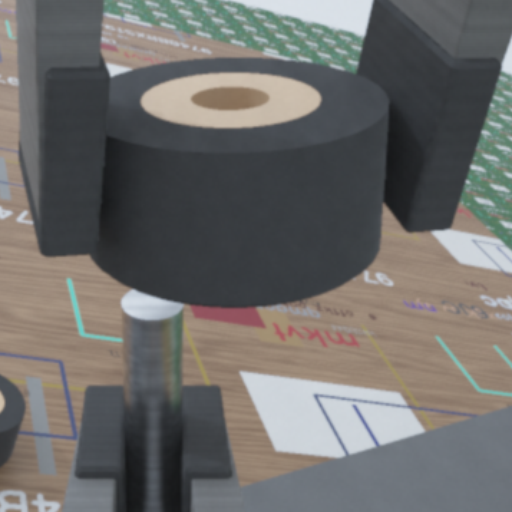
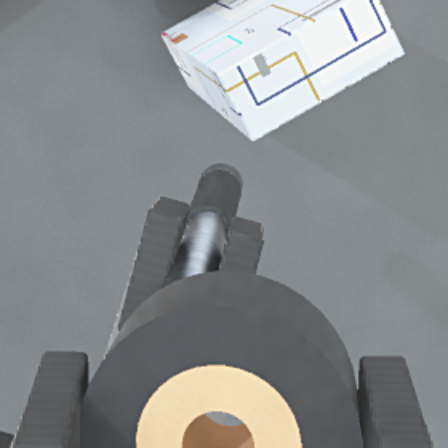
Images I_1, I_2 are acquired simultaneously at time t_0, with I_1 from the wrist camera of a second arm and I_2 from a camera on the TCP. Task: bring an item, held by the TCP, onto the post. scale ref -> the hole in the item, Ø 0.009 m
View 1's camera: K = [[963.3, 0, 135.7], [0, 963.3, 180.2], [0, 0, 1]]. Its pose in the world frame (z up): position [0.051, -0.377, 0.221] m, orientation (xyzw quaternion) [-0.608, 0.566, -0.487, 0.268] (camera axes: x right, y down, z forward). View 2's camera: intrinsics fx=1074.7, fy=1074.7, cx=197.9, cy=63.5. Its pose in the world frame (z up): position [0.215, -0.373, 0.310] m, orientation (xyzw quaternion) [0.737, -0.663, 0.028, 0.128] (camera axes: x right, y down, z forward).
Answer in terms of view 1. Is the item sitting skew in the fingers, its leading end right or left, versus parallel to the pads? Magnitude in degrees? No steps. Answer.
right, 4.7°
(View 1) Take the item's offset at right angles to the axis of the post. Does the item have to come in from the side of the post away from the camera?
No
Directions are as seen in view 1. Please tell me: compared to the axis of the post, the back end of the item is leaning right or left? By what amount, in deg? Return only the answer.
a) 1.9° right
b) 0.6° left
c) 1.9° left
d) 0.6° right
c
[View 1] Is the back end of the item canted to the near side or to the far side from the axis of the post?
far side
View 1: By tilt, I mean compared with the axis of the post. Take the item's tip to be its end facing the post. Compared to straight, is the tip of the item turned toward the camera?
Yes
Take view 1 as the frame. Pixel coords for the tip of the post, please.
(152,302)
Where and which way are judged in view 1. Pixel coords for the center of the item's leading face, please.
(230,238)
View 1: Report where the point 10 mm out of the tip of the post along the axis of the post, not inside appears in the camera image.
(152,234)
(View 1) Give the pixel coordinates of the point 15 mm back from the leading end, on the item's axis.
(230,120)
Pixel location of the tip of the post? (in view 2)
(176,329)
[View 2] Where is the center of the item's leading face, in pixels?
(229,394)
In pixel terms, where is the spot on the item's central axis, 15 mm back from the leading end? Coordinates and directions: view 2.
(220,438)
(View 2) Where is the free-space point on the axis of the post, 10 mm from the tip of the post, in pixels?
(169,355)
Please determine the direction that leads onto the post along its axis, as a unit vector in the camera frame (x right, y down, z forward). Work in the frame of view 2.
[0.09, -0.12, 0.99]
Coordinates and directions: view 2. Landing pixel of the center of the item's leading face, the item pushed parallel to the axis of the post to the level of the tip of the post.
(234,363)
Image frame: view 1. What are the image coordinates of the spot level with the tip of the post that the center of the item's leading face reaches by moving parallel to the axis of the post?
(228,314)
